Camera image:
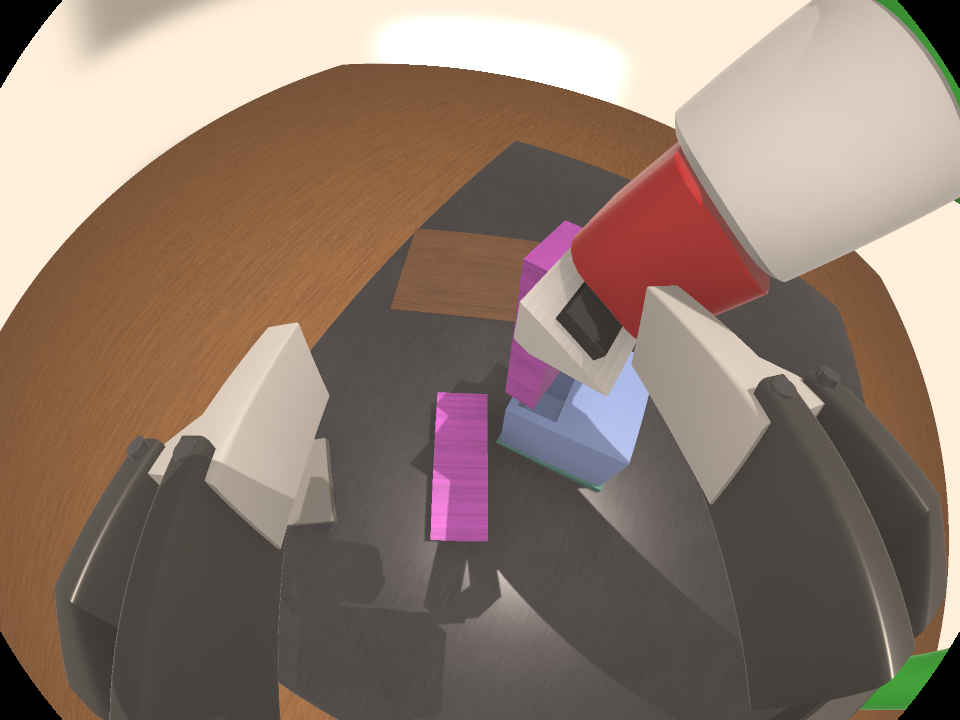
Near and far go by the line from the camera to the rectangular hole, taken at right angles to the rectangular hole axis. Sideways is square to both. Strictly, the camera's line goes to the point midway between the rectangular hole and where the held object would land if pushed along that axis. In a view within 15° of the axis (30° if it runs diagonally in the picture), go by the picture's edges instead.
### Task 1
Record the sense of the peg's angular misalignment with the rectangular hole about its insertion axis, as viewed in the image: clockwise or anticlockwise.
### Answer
clockwise
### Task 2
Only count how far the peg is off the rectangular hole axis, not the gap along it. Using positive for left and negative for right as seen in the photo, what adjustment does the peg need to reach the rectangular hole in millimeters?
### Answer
-10.0 mm
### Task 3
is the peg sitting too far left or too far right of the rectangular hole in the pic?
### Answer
too far left
